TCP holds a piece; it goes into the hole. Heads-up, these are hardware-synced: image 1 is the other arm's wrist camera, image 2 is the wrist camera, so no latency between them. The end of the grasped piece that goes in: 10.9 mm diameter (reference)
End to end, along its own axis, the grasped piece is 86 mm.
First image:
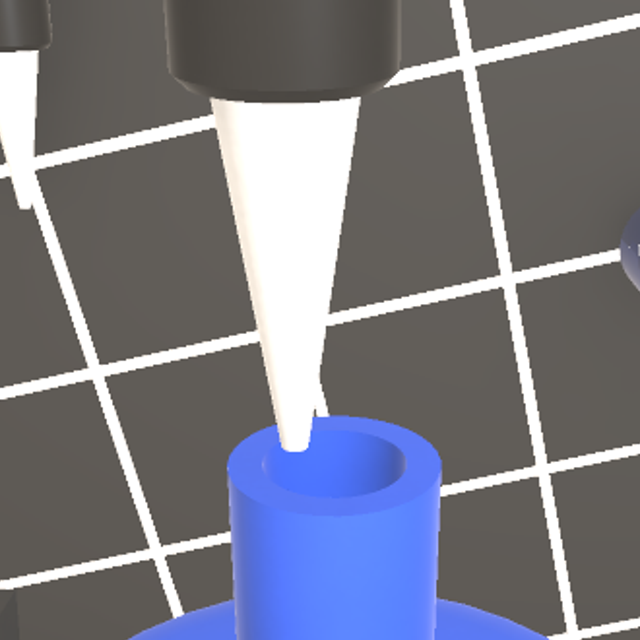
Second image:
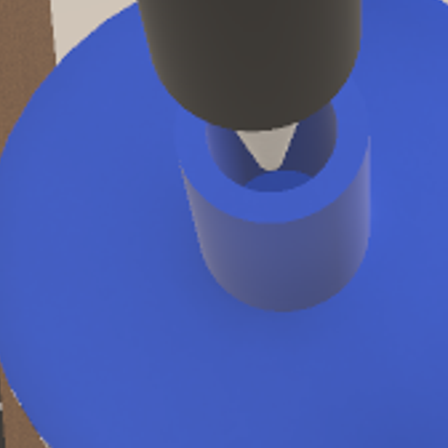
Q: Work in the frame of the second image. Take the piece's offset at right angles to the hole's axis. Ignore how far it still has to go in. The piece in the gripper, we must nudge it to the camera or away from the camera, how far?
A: Away from the camera, 3 mm.

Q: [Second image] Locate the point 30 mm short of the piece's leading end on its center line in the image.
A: (254, 29)

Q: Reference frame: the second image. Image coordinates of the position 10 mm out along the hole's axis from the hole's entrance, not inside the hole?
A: (266, 89)

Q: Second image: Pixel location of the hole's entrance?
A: (271, 129)

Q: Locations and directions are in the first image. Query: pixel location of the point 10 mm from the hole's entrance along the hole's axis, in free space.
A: (333, 348)

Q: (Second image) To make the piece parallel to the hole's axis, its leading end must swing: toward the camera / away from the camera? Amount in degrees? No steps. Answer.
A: 0°

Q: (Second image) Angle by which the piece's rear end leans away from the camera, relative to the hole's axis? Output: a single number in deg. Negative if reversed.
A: 0

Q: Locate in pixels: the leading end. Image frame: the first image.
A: (294, 445)

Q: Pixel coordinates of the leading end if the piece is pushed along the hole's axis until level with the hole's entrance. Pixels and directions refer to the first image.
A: (295, 460)

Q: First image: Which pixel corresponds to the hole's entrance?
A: (334, 462)

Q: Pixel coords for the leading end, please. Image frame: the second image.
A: (270, 158)

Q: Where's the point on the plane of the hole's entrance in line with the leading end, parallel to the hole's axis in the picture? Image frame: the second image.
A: (270, 163)

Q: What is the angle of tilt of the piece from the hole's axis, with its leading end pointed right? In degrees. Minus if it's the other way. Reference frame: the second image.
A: 0

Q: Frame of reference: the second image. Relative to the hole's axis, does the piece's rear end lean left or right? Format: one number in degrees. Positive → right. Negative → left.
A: 0
